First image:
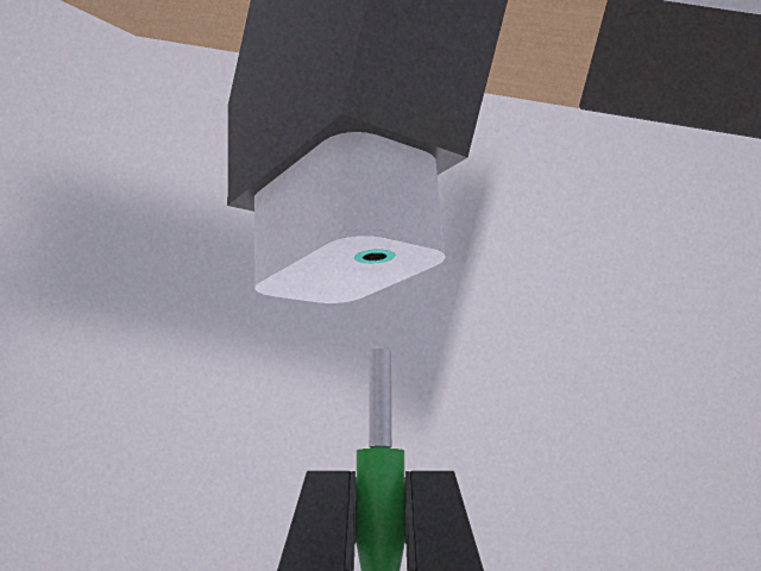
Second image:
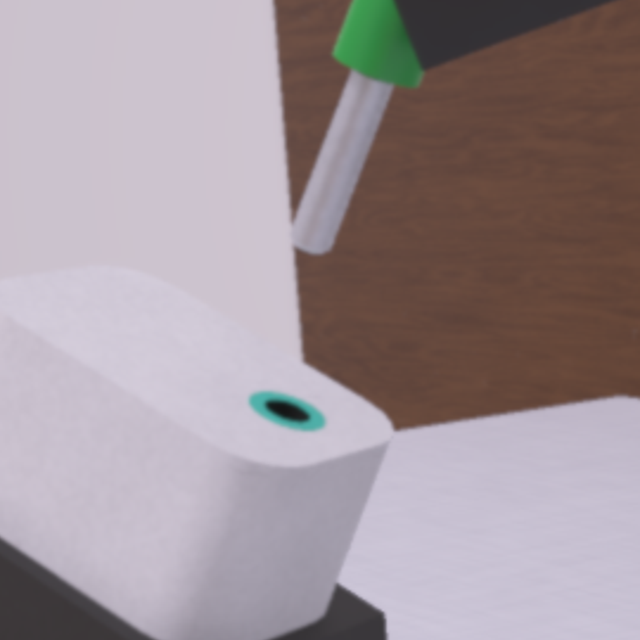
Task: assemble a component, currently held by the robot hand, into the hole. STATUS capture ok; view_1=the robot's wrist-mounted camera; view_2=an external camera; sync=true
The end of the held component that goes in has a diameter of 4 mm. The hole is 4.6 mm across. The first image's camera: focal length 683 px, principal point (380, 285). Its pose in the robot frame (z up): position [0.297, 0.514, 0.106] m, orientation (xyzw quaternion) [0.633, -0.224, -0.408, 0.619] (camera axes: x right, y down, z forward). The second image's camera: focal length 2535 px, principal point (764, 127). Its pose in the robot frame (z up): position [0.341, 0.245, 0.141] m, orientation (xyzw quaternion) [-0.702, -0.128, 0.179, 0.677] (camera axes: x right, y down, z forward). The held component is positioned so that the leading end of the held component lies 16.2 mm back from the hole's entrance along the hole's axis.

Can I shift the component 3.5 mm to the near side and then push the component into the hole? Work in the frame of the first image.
Not yet. Swing the component's rear end 4° right, pivoting on its tip. Then make that move, and slide it straight in.
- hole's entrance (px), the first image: (374, 256)
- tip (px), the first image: (380, 347)
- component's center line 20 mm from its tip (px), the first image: (380, 462)
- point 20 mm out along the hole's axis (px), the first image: (381, 365)
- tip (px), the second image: (307, 247)
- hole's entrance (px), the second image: (287, 411)
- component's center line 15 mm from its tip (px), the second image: (364, 99)
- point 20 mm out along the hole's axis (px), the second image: (357, 221)
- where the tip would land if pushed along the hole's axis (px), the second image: (251, 401)
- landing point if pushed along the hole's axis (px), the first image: (374, 262)

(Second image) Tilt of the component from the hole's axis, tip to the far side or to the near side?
near side

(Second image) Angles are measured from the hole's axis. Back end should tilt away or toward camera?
toward
